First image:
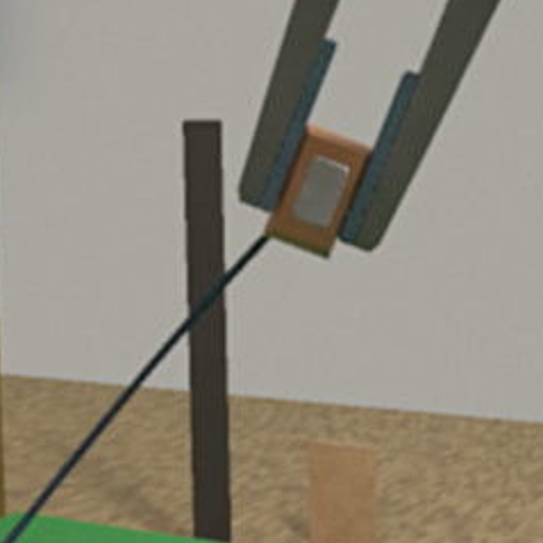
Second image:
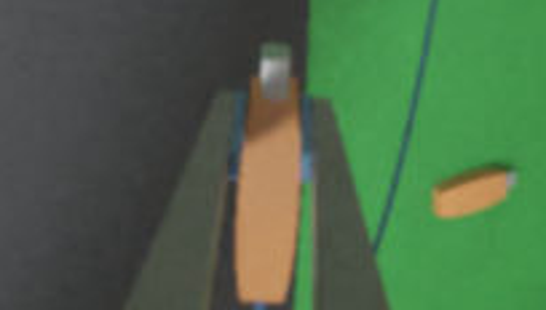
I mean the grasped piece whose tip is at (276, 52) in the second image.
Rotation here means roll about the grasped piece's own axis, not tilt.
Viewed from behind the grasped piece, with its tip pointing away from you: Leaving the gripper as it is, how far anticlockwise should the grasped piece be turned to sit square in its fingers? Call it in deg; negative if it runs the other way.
0.5

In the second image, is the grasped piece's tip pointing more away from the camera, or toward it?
toward
